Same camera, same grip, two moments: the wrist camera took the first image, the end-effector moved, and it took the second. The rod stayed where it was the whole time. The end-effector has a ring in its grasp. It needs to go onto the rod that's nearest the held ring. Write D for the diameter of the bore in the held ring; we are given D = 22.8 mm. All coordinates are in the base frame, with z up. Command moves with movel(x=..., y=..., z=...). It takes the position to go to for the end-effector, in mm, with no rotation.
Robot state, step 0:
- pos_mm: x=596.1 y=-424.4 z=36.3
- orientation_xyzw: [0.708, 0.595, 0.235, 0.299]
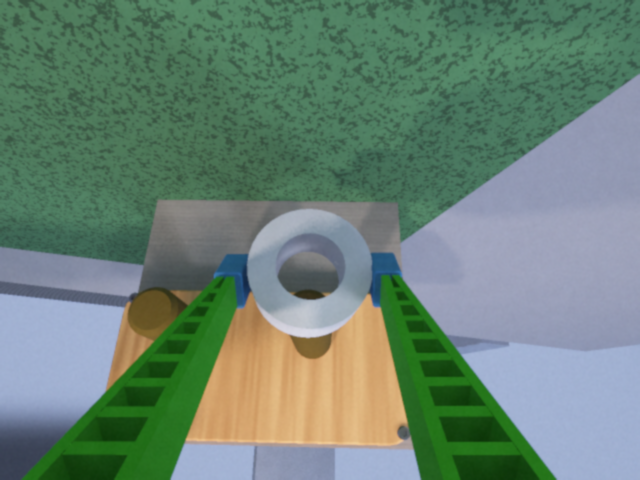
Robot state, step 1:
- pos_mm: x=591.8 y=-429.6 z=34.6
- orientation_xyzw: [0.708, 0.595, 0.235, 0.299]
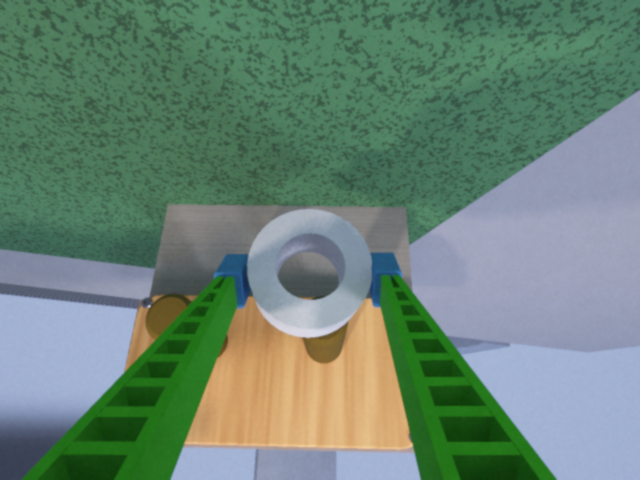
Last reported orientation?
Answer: [0.708, 0.595, 0.235, 0.299]

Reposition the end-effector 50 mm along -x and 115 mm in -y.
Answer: movel(x=541.8, y=-544.6, z=34.6)
